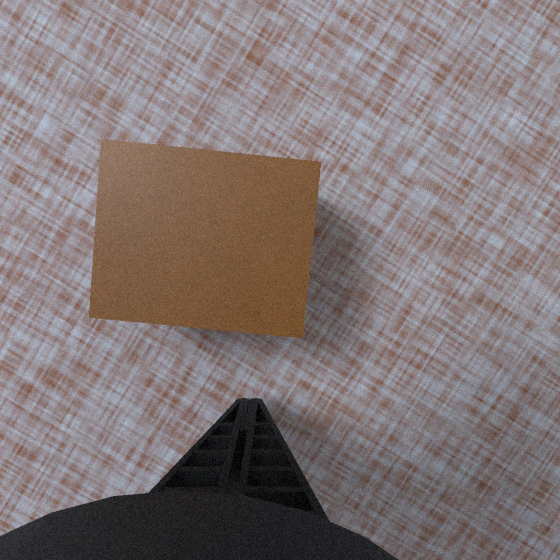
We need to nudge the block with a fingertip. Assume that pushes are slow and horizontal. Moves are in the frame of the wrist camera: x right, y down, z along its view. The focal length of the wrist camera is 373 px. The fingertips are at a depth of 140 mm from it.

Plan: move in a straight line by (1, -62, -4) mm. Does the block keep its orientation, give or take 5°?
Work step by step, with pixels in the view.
The push goes from (249, 421) to (251, 255).
In the view, it goes mostly up.
The center of mass is at (216, 243).
The push's line passes right of the center of mass.
Pushing up, right of the center of mass, turns it counterclockwise.
Answer: No
